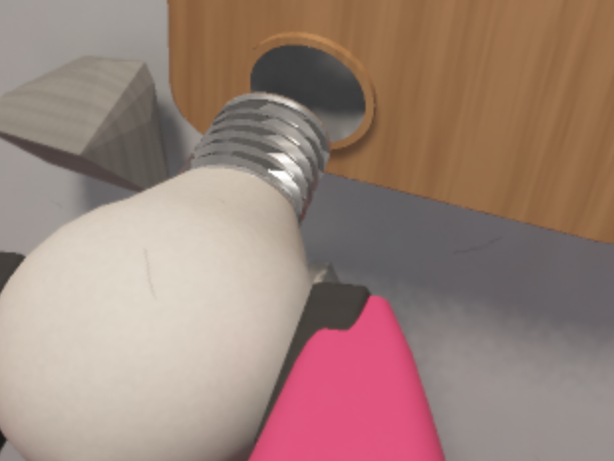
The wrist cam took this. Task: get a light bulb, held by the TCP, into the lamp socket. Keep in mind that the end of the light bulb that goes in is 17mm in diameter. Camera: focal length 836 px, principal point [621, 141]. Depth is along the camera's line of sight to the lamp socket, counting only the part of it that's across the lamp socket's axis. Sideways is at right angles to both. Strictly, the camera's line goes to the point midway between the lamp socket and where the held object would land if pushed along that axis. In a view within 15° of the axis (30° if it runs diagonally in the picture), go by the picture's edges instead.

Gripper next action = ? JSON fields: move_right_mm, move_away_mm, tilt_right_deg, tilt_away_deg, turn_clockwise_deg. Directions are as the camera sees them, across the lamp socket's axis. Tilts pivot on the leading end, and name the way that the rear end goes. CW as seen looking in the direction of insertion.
{"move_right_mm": 0.5, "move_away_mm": 0.5, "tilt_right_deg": -5, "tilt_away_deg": -3, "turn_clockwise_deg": 0}
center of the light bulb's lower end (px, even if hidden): [275, 135]
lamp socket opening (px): [308, 95]
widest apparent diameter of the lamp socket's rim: 121 px
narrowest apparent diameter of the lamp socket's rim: 90 px
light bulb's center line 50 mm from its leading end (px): [111, 442]
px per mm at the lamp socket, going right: 6.6
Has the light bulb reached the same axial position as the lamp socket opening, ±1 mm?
no
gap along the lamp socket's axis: 12.5 mm
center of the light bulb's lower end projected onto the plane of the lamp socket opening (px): [306, 92]
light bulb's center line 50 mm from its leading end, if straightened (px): [77, 416]
